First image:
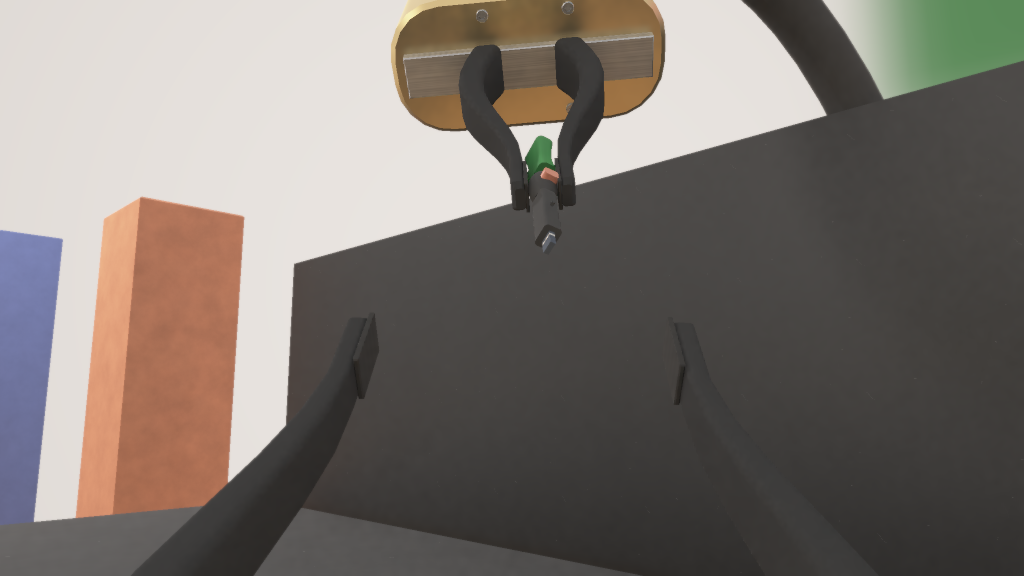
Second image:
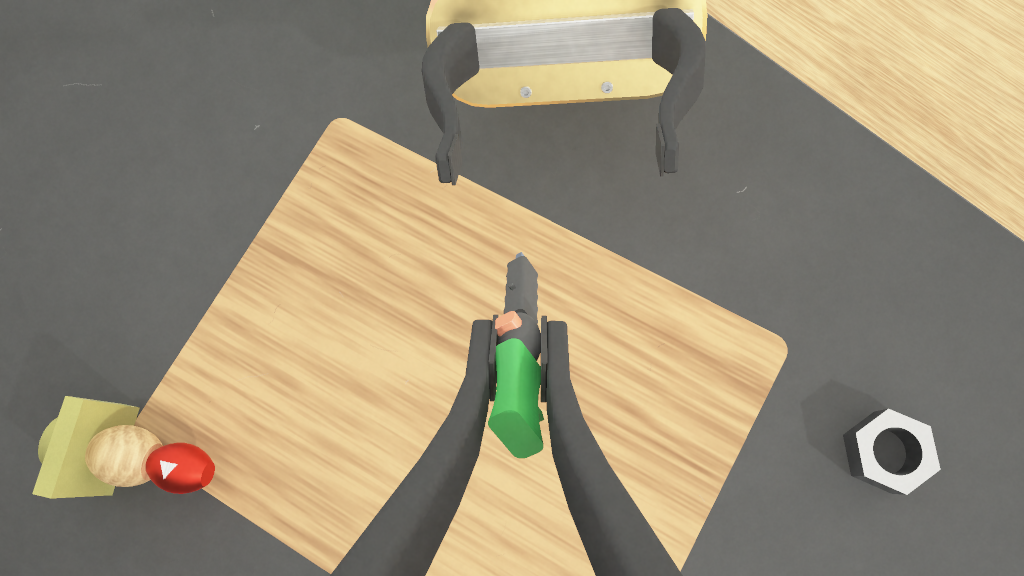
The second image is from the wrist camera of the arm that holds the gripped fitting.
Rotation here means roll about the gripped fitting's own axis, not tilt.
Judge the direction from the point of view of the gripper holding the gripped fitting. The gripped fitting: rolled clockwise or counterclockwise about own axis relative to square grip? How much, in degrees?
32 deg counterclockwise
